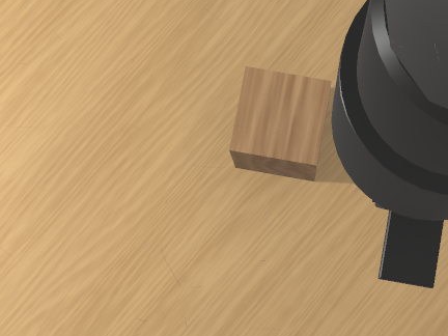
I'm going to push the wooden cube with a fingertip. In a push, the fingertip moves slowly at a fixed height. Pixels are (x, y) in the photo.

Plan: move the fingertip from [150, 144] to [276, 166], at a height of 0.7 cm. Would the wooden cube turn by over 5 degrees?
Yes.
